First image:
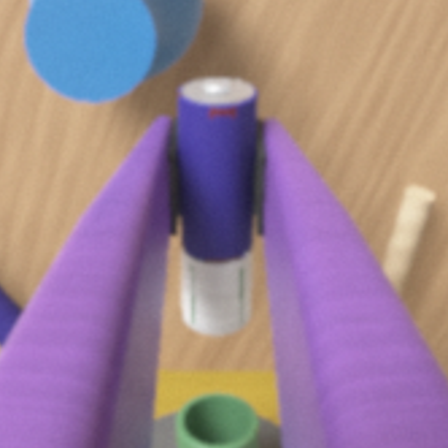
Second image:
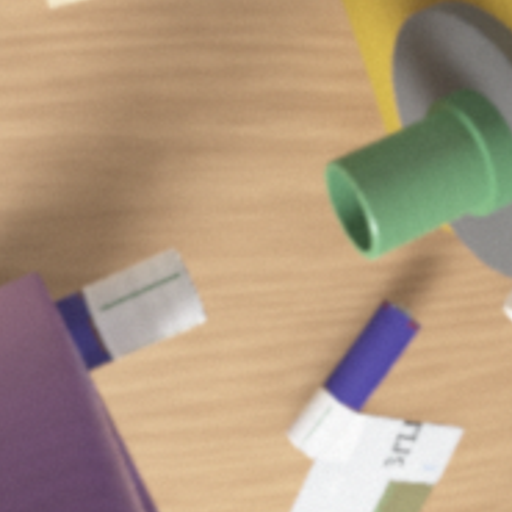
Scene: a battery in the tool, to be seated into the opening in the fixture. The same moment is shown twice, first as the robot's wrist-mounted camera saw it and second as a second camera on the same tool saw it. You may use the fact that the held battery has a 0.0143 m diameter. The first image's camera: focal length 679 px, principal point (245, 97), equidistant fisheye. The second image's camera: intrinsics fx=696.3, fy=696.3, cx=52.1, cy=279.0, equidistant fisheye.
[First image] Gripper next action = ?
It's lined up and straight, so push it straight in.

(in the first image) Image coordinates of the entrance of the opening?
(217, 420)

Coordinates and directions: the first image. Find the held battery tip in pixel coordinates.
(216, 314)

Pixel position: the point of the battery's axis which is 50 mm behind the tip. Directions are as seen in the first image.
(217, 90)

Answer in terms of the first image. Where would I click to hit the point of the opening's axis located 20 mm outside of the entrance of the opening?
(217, 359)

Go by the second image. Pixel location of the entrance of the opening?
(349, 211)

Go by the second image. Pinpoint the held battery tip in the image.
(190, 283)

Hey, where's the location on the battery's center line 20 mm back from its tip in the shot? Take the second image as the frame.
(89, 329)

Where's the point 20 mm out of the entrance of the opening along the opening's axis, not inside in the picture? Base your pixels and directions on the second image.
(253, 255)

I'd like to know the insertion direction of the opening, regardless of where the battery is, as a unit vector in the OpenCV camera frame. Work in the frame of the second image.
[0.90, -0.41, -0.12]

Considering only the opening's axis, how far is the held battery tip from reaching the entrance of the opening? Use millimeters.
32.4 mm

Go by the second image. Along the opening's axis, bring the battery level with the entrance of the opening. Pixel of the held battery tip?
(348, 210)

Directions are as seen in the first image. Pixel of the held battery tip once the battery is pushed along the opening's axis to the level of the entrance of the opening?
(217, 418)

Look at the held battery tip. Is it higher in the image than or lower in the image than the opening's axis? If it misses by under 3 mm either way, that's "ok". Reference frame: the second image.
ok
